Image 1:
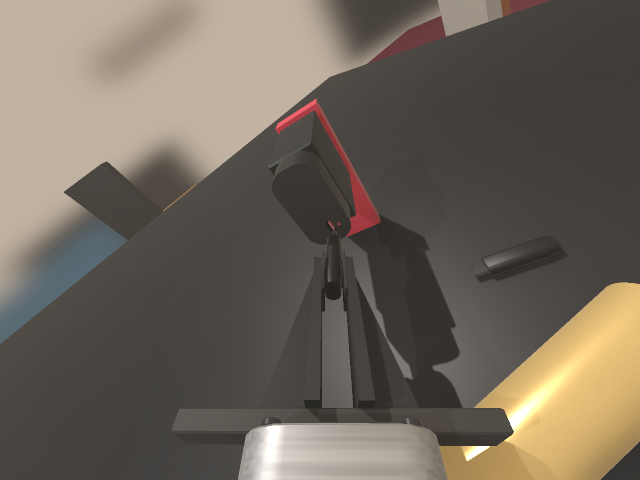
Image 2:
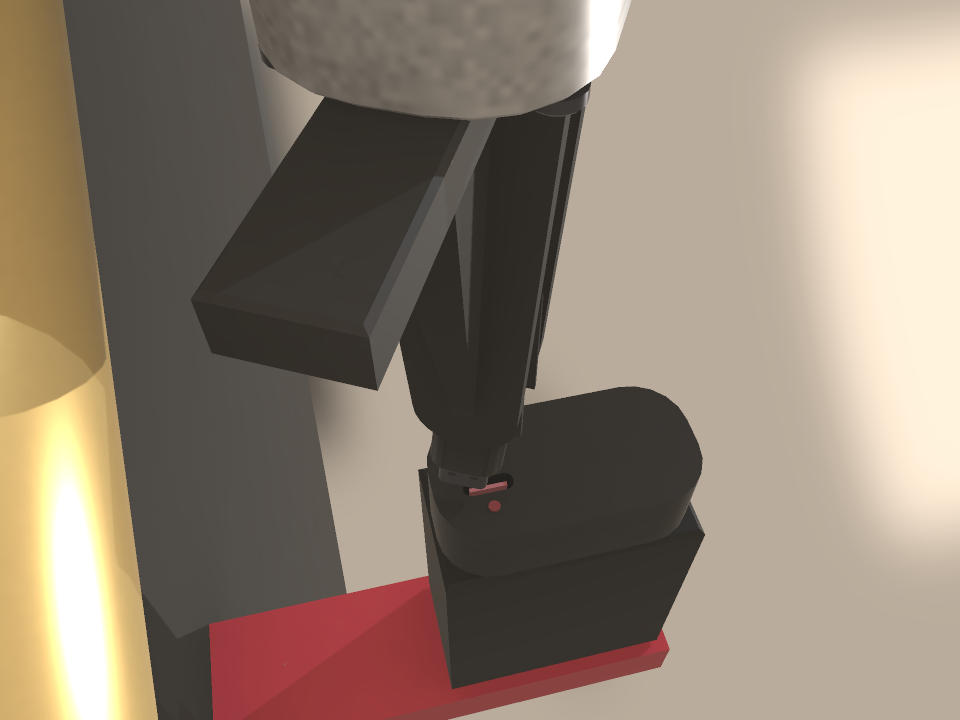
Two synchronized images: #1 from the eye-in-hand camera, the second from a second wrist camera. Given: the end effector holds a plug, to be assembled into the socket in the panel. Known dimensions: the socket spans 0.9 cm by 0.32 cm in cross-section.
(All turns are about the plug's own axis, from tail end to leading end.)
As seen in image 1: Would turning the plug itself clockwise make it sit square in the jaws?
Yes
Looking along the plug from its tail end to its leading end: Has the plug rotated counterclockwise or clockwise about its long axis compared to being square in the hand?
Counterclockwise
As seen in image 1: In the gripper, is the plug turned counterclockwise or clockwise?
Counterclockwise
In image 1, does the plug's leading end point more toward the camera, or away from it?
Away
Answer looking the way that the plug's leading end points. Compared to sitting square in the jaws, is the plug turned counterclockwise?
Yes
